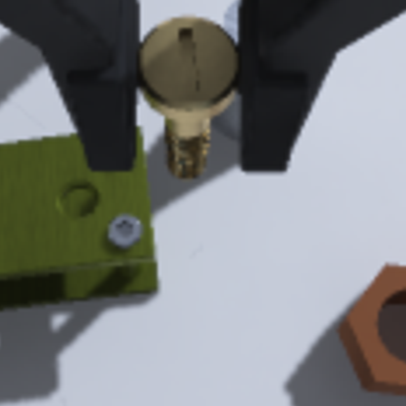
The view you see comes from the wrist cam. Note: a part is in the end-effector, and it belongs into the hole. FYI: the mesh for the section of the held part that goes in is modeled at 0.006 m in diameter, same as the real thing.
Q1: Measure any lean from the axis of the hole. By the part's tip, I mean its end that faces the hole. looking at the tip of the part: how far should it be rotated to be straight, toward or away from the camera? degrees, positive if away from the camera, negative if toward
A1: -6°
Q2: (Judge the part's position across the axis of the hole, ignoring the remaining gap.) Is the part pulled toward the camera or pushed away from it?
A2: pulled
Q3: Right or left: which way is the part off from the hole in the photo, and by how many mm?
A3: Right, 19.1 mm
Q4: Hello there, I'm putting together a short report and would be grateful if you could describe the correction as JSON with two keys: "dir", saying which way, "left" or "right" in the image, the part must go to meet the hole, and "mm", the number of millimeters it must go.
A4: {"dir": "left", "mm": 19.1}
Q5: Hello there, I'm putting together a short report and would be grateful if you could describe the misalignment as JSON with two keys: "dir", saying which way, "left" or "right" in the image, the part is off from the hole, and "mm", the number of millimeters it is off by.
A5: {"dir": "right", "mm": 19.1}
